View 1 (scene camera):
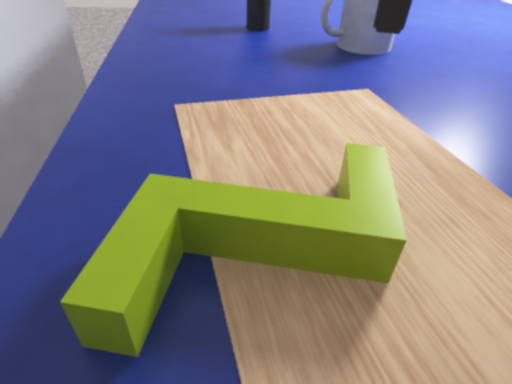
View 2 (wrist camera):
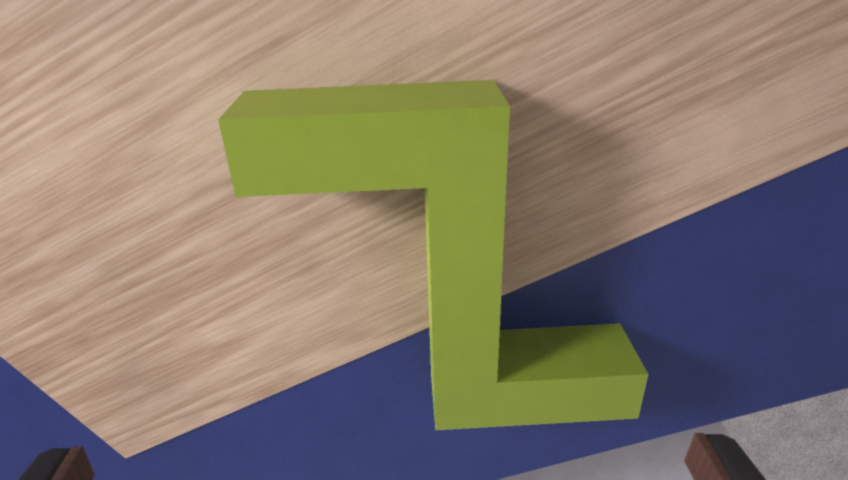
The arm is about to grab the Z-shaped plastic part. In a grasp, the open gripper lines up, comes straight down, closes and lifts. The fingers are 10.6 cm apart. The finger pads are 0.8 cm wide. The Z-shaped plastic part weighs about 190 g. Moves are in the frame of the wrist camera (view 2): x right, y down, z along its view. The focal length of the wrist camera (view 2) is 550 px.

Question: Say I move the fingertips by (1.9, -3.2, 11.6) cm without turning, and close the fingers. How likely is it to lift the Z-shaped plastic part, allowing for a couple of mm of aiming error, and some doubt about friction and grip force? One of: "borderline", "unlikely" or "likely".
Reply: likely

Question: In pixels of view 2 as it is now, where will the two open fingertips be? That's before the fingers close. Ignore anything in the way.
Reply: (322, 256) and (593, 255)

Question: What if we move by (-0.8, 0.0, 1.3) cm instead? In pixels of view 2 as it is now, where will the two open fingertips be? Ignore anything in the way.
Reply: (93, 432) and (620, 421)
